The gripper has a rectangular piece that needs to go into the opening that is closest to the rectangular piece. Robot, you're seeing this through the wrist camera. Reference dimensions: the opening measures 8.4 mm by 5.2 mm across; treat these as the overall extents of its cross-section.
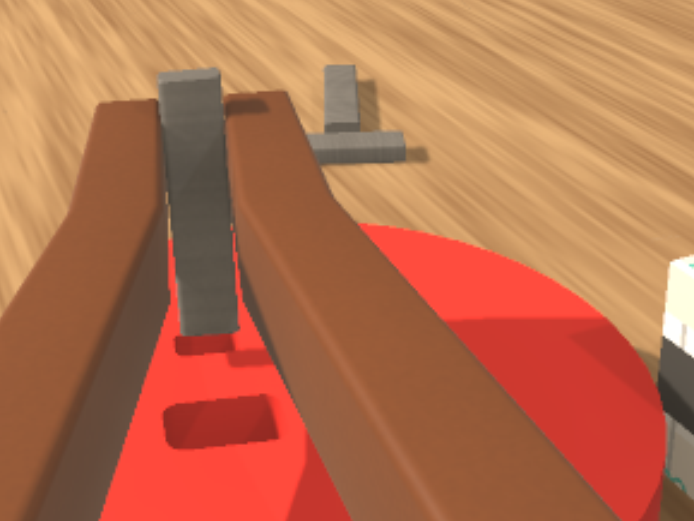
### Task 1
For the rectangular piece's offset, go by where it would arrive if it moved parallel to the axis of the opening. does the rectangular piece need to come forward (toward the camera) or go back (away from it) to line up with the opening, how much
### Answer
back, 3.5 mm

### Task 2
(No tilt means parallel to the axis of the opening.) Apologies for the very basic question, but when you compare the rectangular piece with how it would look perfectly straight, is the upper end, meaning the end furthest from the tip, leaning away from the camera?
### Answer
Yes
